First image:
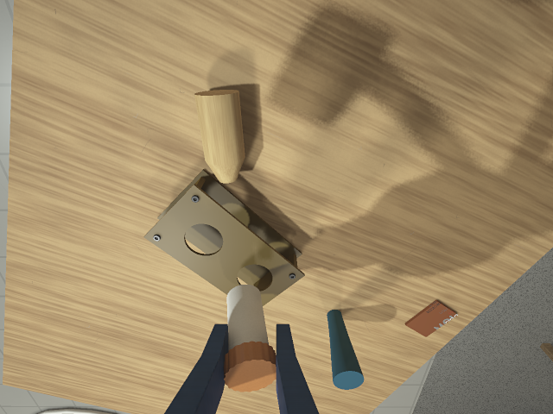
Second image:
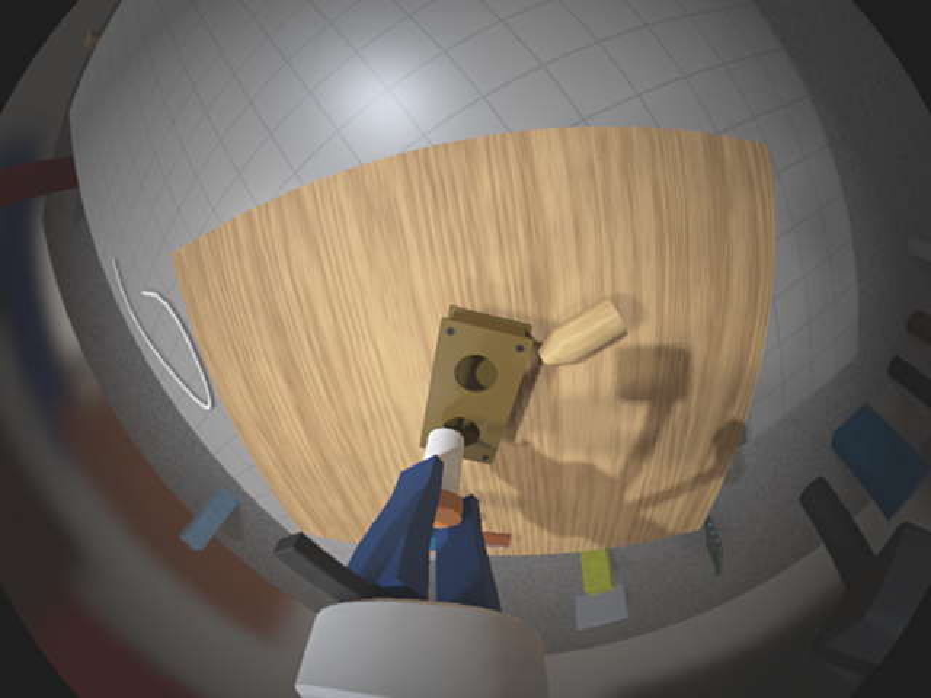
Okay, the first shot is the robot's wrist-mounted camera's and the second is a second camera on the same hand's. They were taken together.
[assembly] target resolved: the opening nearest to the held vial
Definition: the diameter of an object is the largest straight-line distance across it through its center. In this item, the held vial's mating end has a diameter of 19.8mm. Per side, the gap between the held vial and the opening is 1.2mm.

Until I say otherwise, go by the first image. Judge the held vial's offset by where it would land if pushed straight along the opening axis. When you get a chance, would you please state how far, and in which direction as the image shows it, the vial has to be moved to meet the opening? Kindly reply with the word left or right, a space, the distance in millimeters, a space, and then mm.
right 5 mm

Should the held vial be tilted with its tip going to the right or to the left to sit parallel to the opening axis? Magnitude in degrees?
right, 10°

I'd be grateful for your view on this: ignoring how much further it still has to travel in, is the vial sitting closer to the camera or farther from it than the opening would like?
farther

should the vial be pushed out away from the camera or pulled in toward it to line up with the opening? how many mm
pulled in toward the camera, 4 mm
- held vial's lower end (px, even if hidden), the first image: [243, 295]
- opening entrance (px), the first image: [254, 278]
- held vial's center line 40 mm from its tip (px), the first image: [249, 358]
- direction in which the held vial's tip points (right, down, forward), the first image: [-0.17, -0.50, 0.85]
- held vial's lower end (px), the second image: [446, 439]
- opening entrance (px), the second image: [460, 432]
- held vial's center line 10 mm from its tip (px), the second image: [444, 453]
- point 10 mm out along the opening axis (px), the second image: [458, 443]
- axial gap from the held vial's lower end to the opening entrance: 11 mm
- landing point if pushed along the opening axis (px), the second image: [449, 427]
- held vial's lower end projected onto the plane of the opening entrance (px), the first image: [245, 283]

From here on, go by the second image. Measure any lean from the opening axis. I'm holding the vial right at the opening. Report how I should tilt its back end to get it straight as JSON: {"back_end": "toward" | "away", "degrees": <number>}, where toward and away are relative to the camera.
{"back_end": "toward", "degrees": 8}

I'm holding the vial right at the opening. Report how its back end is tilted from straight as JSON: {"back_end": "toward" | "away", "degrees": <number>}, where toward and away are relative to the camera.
{"back_end": "away", "degrees": 8}
